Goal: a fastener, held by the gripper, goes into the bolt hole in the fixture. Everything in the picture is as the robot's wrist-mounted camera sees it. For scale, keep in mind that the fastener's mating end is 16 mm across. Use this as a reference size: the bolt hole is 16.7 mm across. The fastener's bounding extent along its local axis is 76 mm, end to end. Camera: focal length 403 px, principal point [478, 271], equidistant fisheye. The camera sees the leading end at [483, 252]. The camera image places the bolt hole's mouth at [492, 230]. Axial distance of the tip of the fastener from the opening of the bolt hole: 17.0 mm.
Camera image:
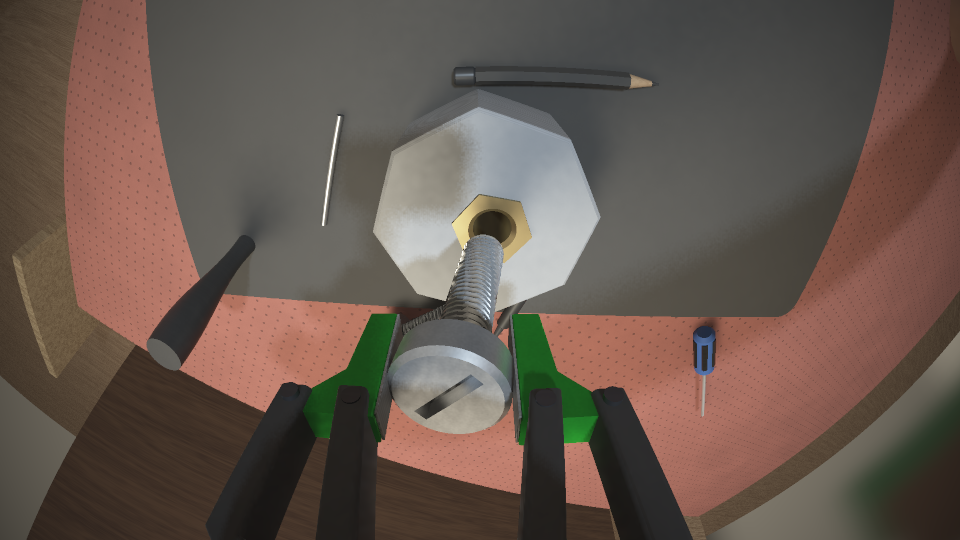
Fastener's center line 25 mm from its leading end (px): [475, 285]
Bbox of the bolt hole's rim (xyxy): [472, 213, 511, 247]
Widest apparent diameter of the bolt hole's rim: 39 px
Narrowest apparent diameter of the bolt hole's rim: 34 px
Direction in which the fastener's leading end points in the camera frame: [0.13, -0.49, 0.86]
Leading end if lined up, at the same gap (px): [494, 251]
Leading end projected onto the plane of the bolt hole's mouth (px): [483, 231]

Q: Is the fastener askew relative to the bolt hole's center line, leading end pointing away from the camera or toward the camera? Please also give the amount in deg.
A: 5 deg away

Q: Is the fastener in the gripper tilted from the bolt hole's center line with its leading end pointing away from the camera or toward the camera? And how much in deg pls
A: 5 deg away

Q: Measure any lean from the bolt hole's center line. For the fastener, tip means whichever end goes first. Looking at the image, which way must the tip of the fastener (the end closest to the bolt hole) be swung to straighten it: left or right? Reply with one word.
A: left
